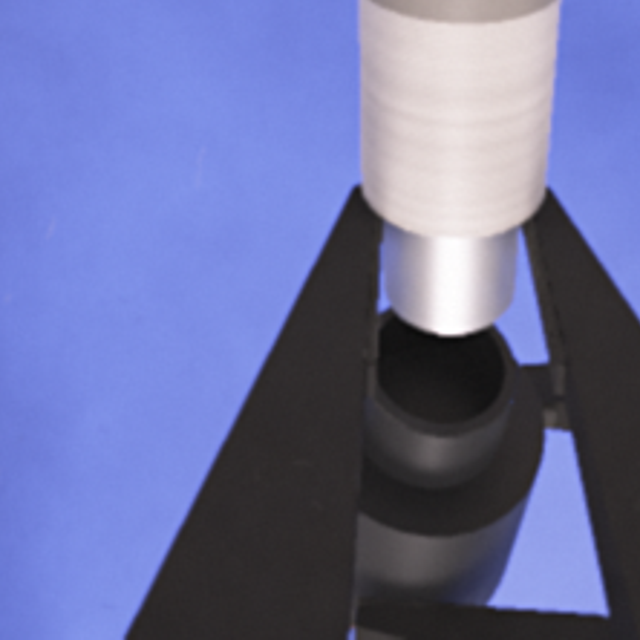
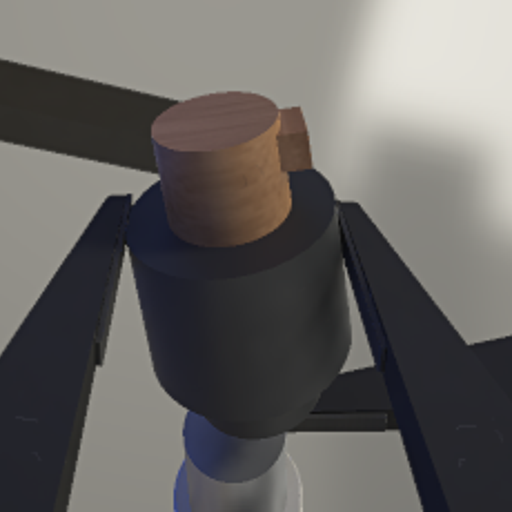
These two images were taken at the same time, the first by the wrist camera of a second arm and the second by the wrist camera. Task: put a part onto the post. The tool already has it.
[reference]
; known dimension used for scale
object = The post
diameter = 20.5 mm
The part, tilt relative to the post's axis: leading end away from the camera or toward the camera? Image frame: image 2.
Toward

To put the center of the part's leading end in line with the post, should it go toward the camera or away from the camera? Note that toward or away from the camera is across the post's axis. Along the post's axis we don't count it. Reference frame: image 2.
Toward

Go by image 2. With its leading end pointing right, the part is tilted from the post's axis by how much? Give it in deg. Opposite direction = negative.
5.9

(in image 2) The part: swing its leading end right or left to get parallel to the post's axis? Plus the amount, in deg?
5.9 degrees left

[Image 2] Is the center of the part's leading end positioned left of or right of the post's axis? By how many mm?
5.3 mm right

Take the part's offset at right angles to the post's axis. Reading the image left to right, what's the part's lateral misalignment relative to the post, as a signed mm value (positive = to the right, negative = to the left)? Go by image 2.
+5.3 mm
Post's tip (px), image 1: x=449, y=282
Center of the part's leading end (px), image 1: x=438, y=360
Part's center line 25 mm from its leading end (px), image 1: x=415, y=462
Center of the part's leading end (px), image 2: x=258, y=382
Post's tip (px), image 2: x=234, y=428
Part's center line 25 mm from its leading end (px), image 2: x=240, y=273
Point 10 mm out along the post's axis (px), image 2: x=232, y=392
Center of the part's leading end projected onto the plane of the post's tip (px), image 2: x=260, y=418
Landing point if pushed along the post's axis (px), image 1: x=440, y=307

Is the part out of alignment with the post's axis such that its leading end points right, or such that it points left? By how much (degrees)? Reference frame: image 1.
7.9 degrees right
